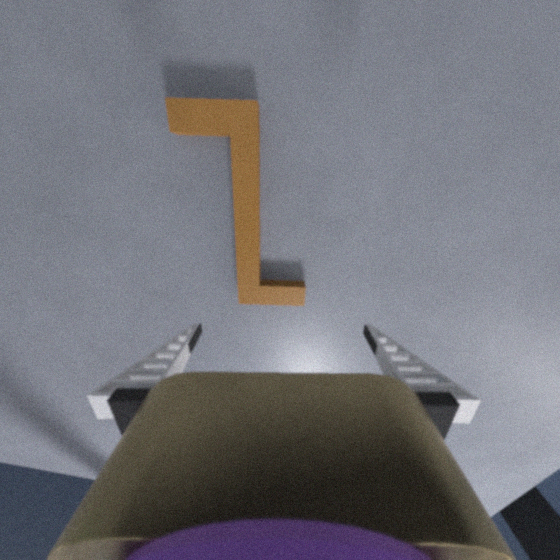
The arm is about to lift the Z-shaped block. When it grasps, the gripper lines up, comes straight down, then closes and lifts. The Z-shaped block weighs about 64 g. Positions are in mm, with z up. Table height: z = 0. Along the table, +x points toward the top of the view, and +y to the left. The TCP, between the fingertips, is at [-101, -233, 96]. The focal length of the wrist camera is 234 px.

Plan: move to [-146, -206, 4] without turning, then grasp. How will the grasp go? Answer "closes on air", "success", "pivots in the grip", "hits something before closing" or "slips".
closes on air

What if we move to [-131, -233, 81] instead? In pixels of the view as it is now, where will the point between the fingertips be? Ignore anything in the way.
[282, 350]

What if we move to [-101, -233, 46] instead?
[282, 289]

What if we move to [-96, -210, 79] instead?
[246, 304]

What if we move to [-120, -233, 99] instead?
[282, 357]
